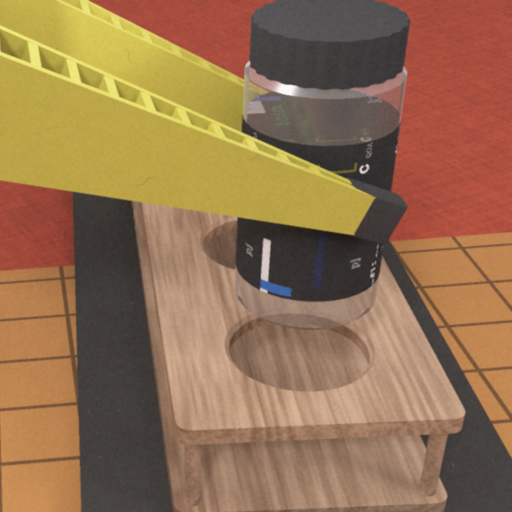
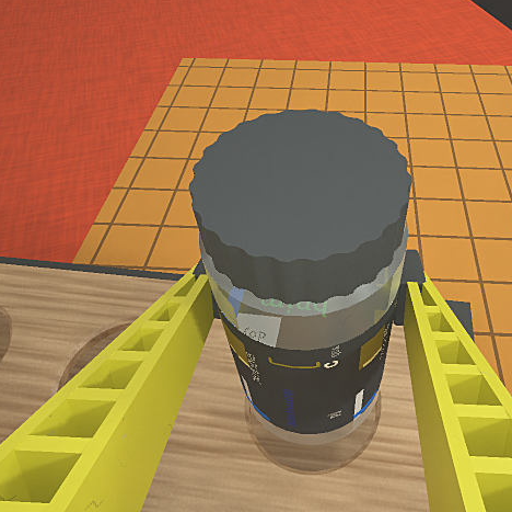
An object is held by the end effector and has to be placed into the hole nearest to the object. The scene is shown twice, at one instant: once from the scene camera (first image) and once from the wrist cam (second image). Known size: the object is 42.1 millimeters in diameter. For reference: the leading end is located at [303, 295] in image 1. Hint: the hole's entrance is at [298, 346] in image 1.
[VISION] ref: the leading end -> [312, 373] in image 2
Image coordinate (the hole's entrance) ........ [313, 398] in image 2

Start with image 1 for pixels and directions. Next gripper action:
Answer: It's lined up and straight, so push it straight in.
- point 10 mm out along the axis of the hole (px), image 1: [301, 320]
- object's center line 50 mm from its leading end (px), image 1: [318, 141]
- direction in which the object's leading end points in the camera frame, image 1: [0.04, 0.83, 0.55]
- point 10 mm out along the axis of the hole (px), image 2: [312, 385]
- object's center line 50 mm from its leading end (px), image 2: [307, 281]
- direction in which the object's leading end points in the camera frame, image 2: [0.00, 0.70, 0.71]
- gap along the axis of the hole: 19.5 mm
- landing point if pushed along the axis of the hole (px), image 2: [314, 398]
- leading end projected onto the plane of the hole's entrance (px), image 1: [298, 347]
